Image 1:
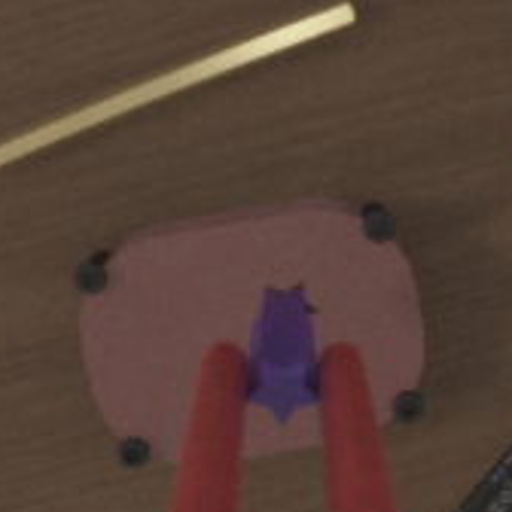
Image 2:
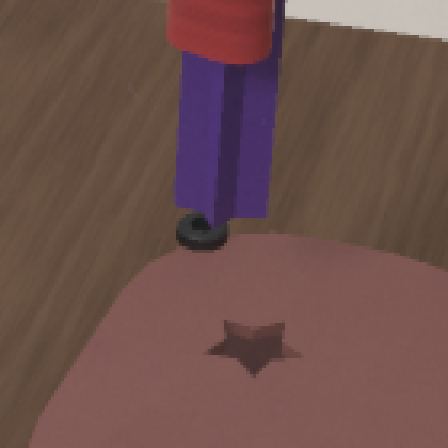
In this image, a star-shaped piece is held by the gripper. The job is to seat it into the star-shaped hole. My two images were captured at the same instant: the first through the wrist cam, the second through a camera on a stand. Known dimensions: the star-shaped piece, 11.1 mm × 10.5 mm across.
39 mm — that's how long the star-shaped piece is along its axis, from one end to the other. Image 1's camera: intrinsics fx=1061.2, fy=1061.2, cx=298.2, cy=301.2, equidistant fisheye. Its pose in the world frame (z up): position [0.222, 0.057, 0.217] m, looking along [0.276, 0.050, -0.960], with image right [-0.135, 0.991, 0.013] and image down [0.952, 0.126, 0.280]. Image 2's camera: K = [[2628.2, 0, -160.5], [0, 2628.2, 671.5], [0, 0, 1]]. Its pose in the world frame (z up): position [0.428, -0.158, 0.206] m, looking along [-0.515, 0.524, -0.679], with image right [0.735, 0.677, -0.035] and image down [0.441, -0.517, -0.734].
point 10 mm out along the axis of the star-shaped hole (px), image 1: [289, 323]
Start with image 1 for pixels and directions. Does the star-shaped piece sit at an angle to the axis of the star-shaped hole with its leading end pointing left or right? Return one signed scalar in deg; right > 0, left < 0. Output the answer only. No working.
0
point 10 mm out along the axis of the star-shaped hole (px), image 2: [259, 277]
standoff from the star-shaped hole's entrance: 19.4 mm
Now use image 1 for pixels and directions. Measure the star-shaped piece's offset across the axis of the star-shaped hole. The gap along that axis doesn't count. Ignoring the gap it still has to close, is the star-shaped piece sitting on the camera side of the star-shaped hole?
Yes
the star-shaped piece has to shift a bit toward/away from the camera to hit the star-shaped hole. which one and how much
away, 5.1 mm
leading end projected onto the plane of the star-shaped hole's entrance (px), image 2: [212, 337]
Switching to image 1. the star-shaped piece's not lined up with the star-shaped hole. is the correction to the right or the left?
to the right
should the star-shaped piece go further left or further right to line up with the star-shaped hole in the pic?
further right
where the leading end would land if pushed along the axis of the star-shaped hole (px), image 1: [283, 284]
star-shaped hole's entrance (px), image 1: [289, 308]
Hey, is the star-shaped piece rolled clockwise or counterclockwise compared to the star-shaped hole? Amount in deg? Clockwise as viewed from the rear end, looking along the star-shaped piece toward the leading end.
clockwise, 11°
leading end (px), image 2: [222, 203]
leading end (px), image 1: [283, 312]
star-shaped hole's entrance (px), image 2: [253, 345]
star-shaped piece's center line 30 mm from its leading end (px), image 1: [282, 369]
